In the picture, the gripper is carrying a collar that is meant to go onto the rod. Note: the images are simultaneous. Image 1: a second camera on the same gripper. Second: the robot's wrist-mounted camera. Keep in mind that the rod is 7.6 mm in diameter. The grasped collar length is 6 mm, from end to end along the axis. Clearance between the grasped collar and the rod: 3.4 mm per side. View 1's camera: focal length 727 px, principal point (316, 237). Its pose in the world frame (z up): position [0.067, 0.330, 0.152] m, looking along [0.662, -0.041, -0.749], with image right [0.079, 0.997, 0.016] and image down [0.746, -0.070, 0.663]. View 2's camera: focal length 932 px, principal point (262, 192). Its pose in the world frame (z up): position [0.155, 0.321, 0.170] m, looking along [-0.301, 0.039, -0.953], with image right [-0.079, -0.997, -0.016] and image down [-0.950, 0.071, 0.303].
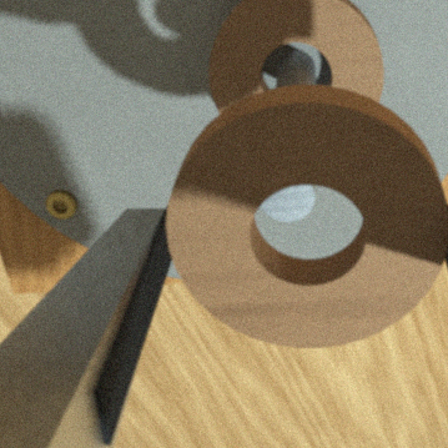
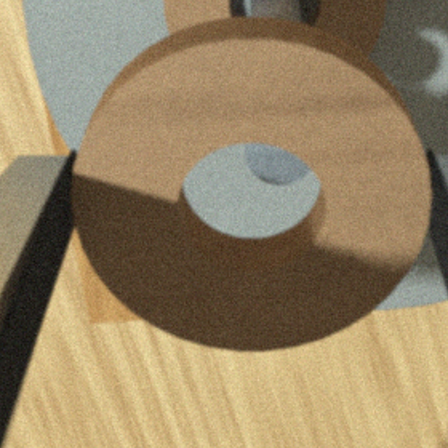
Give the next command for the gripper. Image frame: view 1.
Move the collar 3.0 mm left. Then slide it straight on.
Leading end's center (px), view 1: (308, 212)
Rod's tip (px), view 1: (287, 197)
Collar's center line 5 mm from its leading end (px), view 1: (308, 231)
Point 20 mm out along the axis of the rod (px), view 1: (280, 278)
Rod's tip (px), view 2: (280, 154)
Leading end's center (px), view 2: (251, 178)
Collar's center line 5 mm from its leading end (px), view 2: (251, 202)
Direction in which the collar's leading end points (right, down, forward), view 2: [-0.01, -0.48, 0.88]
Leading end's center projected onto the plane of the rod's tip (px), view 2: (252, 157)
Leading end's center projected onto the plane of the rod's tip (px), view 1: (309, 195)
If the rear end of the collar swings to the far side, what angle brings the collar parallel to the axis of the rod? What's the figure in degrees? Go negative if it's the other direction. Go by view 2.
0
